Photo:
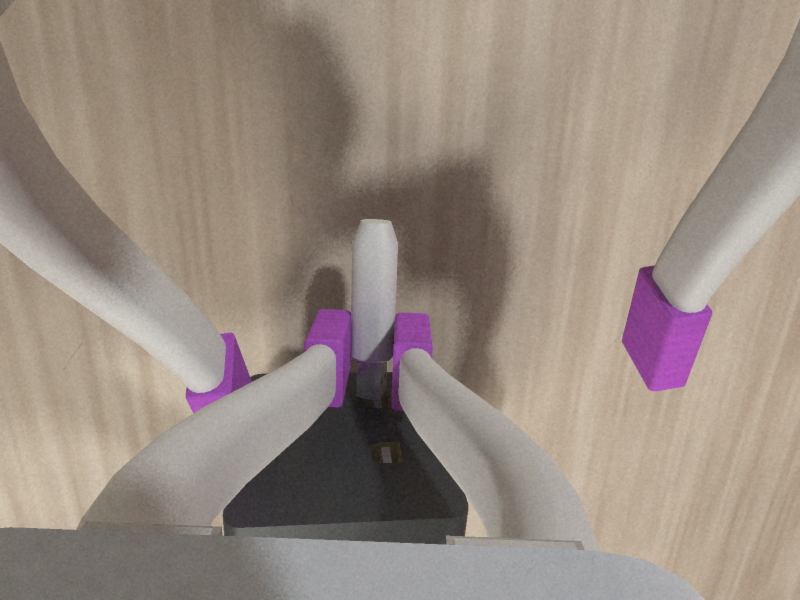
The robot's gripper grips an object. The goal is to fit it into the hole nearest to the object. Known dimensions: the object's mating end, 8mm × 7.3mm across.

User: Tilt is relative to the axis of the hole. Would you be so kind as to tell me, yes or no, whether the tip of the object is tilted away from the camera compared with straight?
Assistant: No
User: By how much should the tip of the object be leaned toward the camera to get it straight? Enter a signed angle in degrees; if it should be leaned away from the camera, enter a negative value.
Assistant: -8°
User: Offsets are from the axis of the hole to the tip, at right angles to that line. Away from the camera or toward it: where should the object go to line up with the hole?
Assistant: Toward it
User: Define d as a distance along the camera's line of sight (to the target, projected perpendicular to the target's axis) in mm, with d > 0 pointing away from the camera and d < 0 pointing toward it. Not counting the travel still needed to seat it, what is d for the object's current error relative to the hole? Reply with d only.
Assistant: 1.5
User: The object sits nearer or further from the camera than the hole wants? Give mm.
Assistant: Further, 1.5 mm.
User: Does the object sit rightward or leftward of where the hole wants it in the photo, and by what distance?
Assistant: Leftward, 2.1 mm
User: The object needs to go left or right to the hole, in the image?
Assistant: Right
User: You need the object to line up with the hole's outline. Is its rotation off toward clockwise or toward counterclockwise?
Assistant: It's off toward clockwise.
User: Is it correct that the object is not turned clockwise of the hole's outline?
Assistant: No
